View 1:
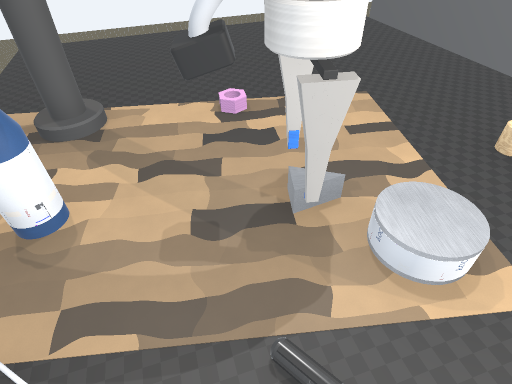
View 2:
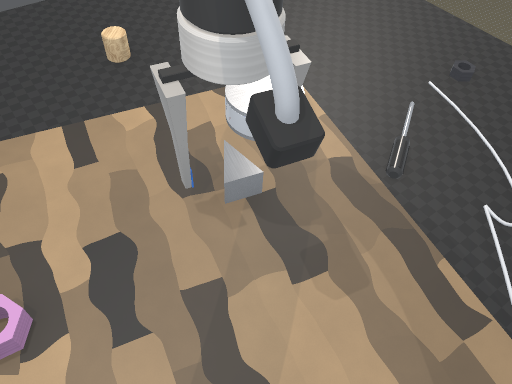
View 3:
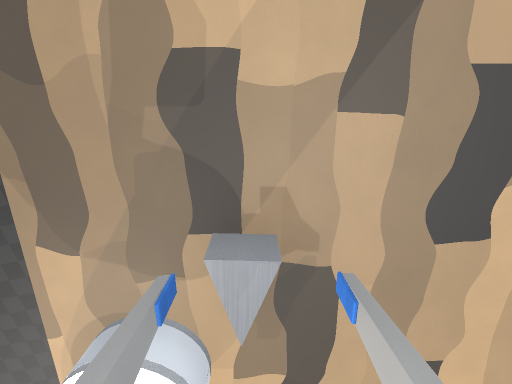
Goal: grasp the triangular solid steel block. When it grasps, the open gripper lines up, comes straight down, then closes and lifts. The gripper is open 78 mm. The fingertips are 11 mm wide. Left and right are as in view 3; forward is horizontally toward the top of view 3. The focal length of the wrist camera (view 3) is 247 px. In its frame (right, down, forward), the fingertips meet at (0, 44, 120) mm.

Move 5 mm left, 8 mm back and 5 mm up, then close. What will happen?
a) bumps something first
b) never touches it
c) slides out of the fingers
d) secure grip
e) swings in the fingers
b

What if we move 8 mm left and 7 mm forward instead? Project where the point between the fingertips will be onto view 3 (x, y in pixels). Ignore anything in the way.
(239, 269)

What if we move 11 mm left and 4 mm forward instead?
(233, 275)

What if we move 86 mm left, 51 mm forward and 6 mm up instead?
(43, 182)

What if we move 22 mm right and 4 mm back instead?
(300, 288)

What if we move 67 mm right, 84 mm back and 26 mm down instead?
(353, 364)
